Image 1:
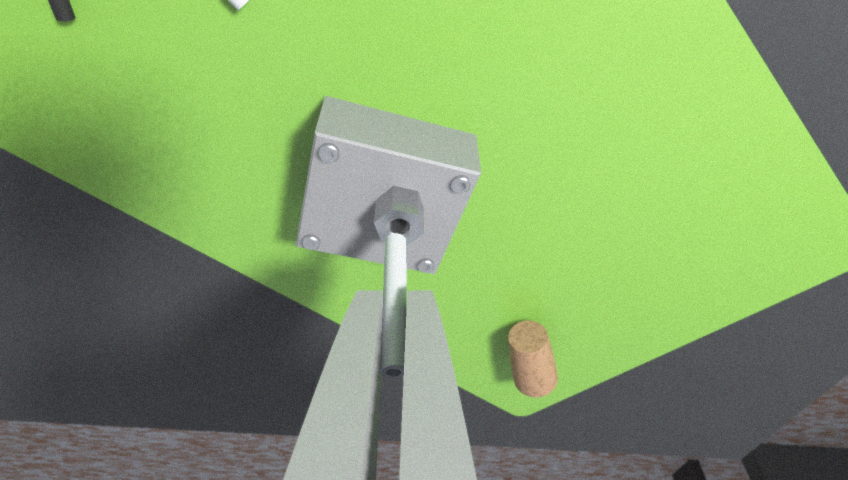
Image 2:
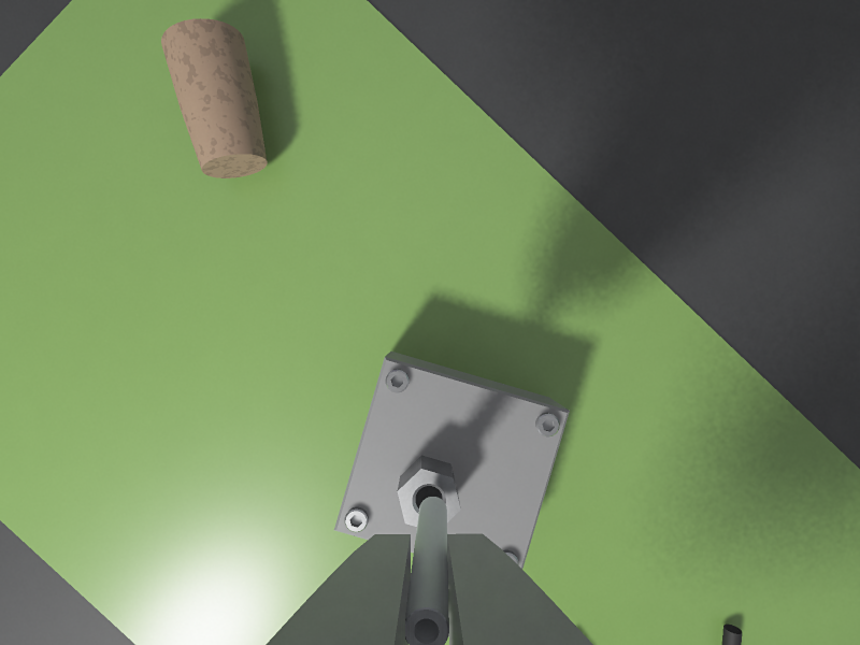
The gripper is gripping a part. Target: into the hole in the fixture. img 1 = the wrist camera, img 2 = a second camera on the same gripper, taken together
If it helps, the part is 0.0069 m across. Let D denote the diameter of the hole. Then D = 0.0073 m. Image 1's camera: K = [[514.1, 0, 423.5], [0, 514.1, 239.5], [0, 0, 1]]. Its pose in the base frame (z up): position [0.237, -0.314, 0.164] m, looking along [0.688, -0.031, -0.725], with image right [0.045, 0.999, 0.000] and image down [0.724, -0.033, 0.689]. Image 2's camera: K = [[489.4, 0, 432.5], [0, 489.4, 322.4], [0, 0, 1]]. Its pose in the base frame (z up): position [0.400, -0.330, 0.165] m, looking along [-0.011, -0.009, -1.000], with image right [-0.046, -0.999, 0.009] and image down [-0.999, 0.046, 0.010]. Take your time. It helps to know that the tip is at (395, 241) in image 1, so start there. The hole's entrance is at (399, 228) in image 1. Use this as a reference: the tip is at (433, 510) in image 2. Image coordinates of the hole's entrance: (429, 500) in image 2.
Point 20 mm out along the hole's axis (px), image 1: (396, 272)
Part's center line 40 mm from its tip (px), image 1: (394, 344)
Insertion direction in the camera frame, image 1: [0.00, -0.69, 0.72]
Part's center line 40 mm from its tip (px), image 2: (428, 599)
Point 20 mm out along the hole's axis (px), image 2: (429, 534)
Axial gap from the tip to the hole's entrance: 0.63 cm
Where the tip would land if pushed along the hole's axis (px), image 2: (432, 500)
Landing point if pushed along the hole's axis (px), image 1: (396, 228)
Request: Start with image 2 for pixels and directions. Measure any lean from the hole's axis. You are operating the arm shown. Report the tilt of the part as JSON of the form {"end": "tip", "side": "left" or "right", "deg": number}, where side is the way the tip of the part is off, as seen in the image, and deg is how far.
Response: {"end": "tip", "side": "right", "deg": 2}
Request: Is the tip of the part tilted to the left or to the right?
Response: The tip is tilted to the right.
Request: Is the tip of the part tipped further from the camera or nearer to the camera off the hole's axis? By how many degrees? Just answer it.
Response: Further, 1 degree
